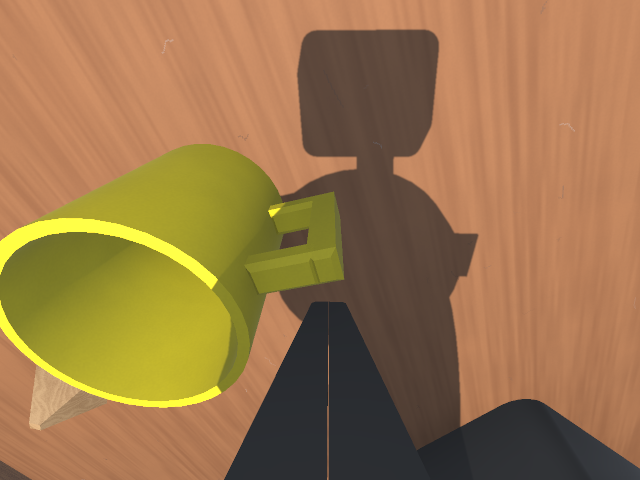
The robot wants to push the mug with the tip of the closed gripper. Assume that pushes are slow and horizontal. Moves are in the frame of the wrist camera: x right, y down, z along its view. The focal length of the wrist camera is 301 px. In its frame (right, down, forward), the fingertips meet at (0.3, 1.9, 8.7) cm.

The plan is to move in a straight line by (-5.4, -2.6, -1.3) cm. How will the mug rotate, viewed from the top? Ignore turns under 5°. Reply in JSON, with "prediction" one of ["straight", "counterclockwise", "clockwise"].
{"prediction": "counterclockwise"}
